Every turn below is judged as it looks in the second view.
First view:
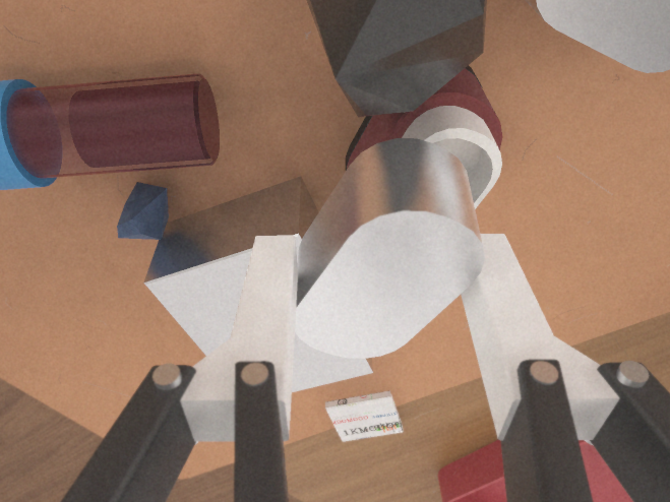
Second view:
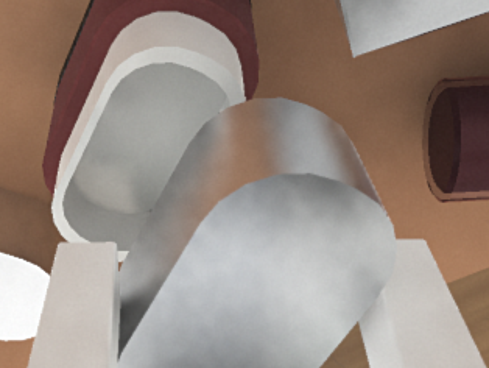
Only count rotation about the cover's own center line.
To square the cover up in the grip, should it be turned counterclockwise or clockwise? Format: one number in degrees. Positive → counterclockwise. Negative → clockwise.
27
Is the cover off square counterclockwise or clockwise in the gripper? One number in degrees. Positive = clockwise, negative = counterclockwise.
27
